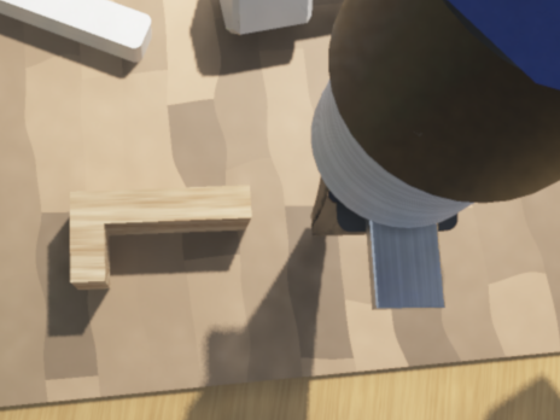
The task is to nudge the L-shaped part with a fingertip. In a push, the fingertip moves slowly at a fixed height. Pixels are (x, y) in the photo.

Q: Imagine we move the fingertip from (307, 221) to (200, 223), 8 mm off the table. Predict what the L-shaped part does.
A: It slides along with almost no turn.
